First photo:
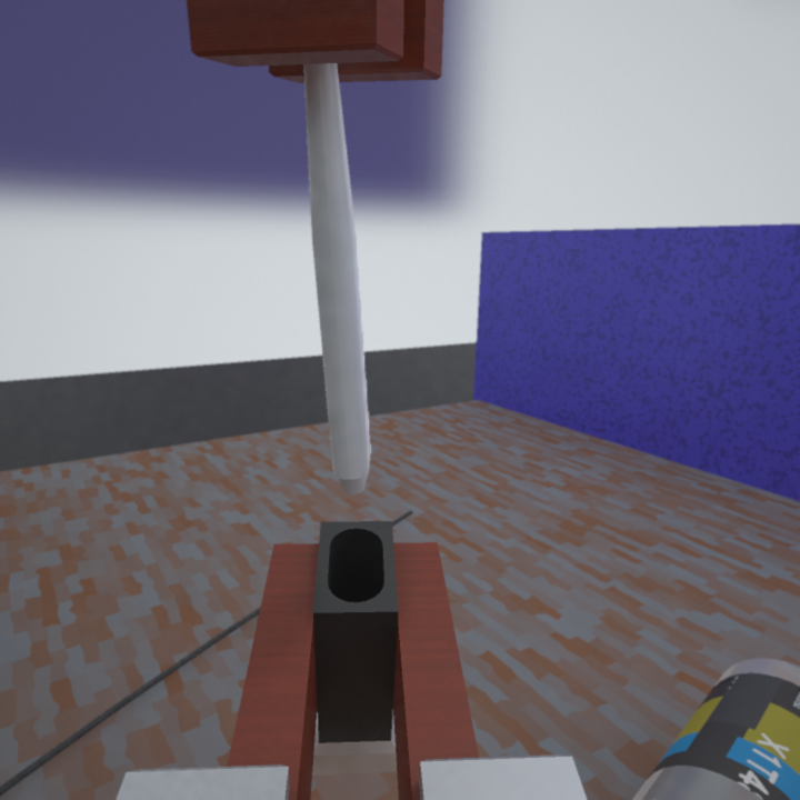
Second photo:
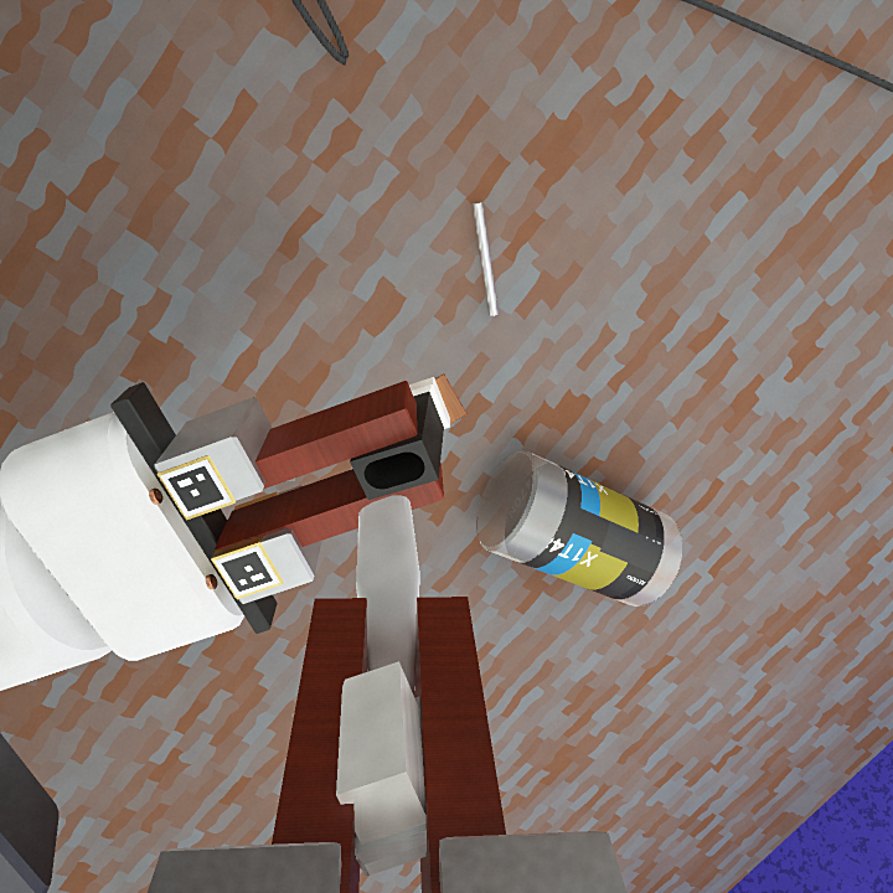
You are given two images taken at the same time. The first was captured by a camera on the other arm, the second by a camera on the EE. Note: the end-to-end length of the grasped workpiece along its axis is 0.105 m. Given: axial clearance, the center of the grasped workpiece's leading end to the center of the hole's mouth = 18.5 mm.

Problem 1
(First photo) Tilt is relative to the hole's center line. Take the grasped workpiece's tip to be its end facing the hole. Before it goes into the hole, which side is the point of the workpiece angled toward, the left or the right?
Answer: It's angled toward the right.
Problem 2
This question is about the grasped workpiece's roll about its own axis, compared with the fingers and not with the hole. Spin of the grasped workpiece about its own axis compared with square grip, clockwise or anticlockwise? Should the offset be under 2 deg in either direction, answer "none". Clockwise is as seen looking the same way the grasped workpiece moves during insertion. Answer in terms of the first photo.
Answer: anticlockwise
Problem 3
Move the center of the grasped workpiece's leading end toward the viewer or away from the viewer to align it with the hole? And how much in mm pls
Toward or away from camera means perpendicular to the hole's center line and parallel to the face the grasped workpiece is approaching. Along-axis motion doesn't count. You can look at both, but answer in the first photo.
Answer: 1 mm away
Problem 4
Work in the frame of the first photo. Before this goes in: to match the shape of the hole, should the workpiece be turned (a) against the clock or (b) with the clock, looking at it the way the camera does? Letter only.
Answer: a
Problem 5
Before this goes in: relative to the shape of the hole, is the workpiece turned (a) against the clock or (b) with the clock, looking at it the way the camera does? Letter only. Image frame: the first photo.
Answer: b
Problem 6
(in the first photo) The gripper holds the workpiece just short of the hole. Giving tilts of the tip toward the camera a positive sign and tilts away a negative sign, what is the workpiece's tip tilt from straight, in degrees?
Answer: +10.8°
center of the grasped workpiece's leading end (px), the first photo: [354, 482]
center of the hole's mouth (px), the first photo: [356, 562]
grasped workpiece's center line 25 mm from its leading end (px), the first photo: [342, 335]
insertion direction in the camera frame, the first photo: [-0.04, 0.87, 0.48]
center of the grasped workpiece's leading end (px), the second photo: [384, 504]
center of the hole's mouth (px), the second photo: [394, 470]
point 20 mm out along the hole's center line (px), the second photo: [386, 507]
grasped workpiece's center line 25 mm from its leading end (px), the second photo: [386, 548]
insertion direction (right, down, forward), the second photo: [0.04, -0.47, 0.88]
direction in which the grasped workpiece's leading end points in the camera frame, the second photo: [-0.11, -0.34, 0.93]
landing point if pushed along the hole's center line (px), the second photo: [392, 470]
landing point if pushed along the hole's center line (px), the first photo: [354, 564]
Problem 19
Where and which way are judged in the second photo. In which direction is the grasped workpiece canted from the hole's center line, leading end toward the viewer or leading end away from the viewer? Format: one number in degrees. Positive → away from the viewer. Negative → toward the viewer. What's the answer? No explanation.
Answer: +9.6
